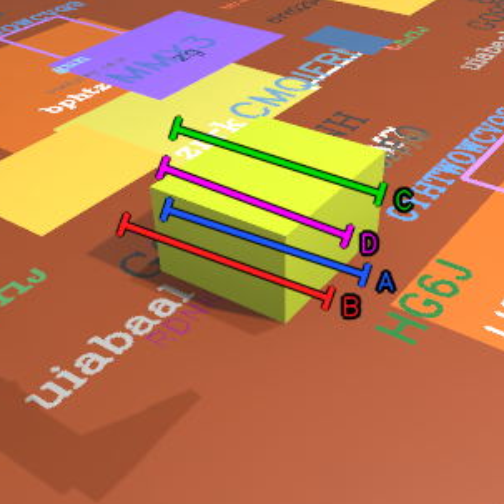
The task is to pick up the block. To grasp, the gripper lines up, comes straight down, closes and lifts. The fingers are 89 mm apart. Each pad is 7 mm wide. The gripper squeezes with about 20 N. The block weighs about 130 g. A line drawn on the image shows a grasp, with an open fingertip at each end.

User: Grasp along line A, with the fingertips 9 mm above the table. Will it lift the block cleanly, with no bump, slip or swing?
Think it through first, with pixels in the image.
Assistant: Open fingertips: (166, 209) and (364, 275)
Way in: clear.
The fingers overlap it by 28 mm from their tips.
Width at the pads: 57 mm
Once gripped, the pads press on it head-on.
Weight: about 130 g
Center of mass: (272, 211), 8 mm horizontally from the middle of where it's gripped
The pads can hold that.
Answer: Yes.
